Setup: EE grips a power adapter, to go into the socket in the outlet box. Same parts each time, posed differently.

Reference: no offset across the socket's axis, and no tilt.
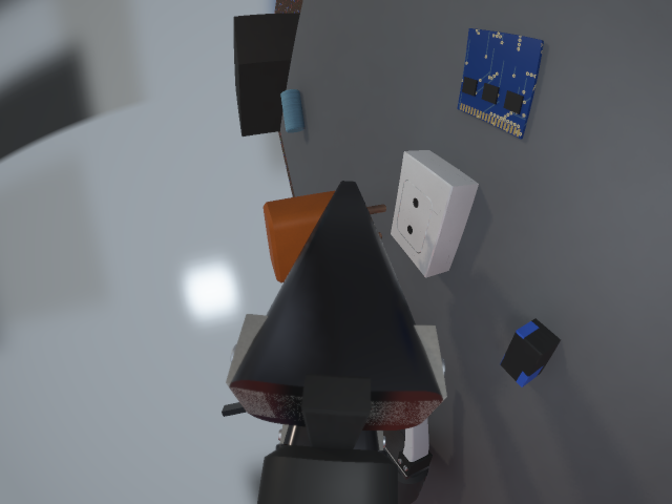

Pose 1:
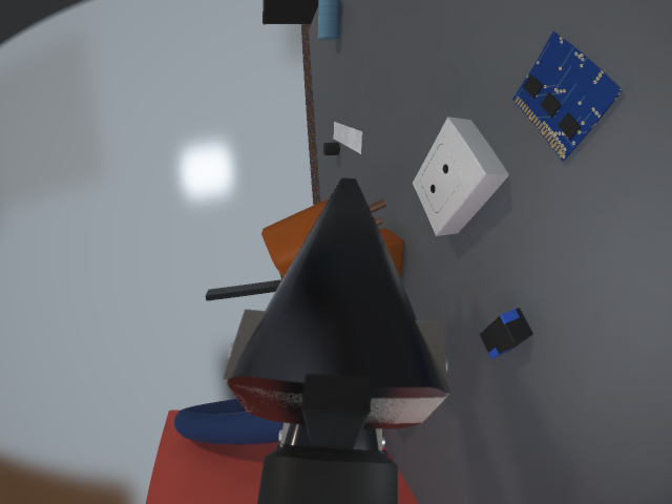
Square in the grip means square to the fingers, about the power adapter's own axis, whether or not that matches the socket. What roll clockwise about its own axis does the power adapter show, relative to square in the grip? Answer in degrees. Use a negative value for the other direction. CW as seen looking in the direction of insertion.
23
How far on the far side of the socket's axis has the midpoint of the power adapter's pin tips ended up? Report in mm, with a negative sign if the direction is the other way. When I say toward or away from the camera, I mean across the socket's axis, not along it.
-3.3
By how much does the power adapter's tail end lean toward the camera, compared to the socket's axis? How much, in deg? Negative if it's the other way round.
-3
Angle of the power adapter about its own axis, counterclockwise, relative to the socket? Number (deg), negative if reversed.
-2
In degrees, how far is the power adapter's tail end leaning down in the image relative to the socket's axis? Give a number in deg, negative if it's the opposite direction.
18
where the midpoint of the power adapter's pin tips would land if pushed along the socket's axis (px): [443, 207]
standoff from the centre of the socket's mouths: 41.4 mm

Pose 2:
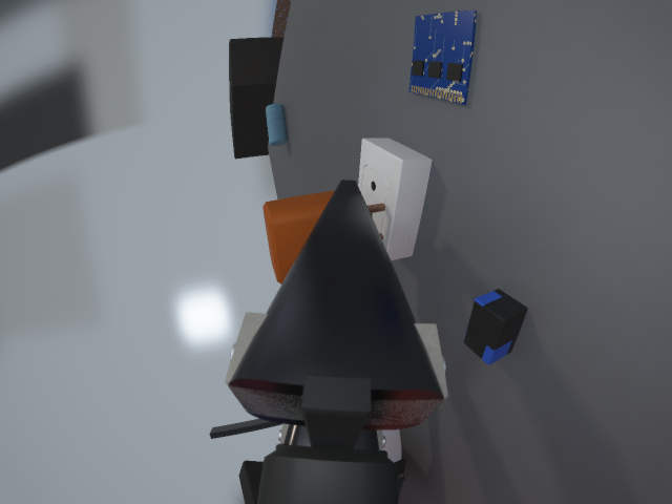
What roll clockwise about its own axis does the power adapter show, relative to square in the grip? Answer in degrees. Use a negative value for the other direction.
-7
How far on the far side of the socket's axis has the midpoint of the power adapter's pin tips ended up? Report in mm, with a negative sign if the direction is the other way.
-11.3
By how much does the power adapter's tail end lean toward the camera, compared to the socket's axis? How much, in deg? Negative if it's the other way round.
-2
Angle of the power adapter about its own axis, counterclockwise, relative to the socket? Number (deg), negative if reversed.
2
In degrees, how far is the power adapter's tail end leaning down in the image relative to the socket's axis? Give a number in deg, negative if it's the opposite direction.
2
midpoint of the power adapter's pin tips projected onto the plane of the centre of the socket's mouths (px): [383, 222]
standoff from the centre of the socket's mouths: 0.7 mm

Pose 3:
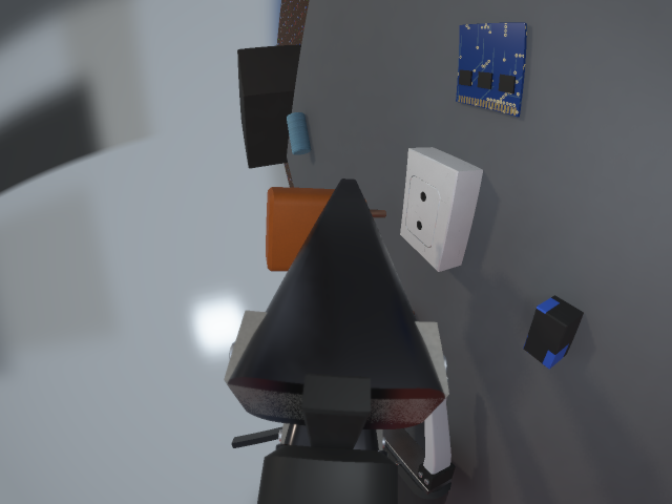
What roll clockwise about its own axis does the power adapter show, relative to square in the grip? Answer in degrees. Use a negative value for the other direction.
-15
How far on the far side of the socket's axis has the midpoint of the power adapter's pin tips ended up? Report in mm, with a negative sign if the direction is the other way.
2.5
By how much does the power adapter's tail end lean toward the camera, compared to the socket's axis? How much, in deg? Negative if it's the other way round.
1
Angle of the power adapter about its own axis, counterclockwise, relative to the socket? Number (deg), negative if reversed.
8
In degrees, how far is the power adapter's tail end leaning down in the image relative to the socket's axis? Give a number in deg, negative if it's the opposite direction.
-11
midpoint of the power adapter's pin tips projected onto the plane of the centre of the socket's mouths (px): [421, 222]
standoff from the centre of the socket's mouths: 26.5 mm

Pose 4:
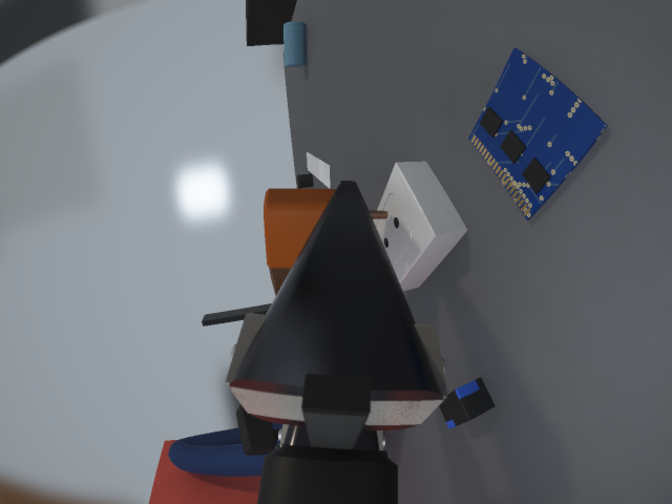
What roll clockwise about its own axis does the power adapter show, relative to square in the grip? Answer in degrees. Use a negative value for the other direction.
0
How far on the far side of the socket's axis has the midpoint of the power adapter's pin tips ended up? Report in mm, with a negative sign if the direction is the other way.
2.6
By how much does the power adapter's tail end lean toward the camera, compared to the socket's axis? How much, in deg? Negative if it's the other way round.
-6
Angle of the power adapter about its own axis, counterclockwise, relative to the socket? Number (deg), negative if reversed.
19
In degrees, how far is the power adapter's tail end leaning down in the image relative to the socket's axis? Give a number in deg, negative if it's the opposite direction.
-8
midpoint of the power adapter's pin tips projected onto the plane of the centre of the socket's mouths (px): [388, 228]
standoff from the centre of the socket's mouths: 2.9 mm

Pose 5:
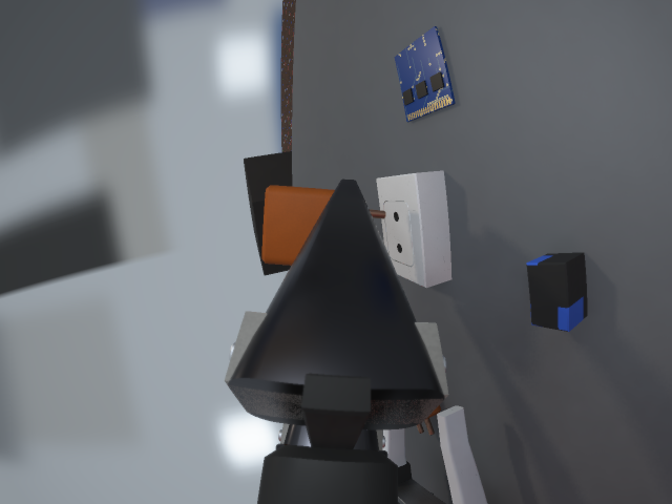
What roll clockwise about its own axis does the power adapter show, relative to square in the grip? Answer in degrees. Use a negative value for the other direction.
-29
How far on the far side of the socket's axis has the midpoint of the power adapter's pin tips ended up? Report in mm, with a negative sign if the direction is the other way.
-7.6
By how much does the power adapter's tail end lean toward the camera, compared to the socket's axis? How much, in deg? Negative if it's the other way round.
-11
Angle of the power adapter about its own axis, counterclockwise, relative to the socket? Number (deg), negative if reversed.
-1
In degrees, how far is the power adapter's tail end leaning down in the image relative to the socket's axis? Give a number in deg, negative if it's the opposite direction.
-16
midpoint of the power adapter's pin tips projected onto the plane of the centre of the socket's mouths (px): [403, 228]
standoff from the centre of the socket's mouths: 13.2 mm

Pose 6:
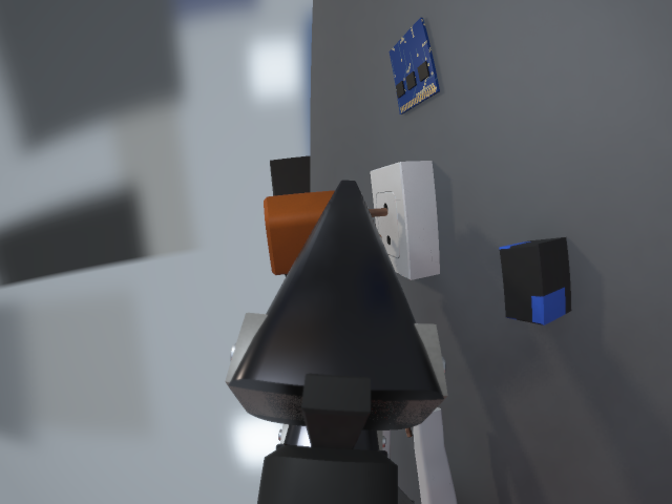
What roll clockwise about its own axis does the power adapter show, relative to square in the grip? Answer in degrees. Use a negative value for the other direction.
6
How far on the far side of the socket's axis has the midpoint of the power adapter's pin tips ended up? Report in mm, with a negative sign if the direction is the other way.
-6.8
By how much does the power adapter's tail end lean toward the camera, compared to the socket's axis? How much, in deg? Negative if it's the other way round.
0
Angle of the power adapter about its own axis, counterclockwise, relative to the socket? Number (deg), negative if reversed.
-37
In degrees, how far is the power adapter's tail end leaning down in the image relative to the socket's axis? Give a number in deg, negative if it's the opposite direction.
-2
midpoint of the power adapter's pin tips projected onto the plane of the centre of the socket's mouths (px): [391, 224]
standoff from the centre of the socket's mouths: 5.1 mm

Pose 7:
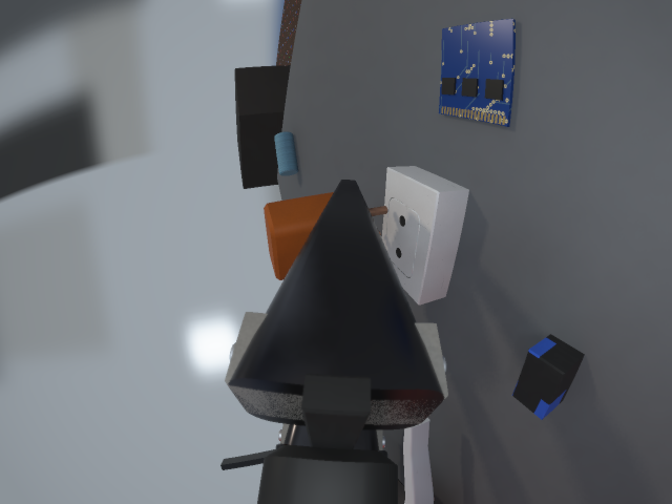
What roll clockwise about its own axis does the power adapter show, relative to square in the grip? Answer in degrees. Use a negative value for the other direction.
10
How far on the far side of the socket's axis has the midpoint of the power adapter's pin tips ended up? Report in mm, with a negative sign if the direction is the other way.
10.9
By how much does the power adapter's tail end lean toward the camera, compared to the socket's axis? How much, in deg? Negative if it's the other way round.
-1
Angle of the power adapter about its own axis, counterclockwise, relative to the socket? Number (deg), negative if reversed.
-21
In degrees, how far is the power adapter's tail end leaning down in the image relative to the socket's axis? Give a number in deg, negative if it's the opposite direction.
2
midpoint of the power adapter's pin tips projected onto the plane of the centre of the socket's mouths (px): [388, 221]
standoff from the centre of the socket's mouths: 3.3 mm
